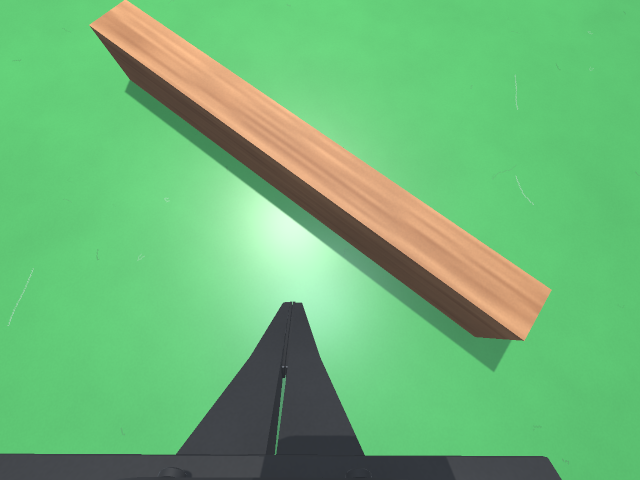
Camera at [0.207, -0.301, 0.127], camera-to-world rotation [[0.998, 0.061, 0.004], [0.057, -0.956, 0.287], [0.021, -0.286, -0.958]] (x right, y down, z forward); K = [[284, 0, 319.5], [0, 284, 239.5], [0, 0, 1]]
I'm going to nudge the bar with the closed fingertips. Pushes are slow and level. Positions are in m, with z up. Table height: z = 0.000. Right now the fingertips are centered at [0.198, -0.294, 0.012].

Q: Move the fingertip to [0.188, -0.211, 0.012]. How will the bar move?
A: It slides along with almost no turn.

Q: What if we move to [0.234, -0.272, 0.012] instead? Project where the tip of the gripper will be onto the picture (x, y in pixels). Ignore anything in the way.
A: [383, 255]

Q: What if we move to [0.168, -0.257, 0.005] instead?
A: [235, 217]

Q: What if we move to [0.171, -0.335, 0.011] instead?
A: [206, 418]
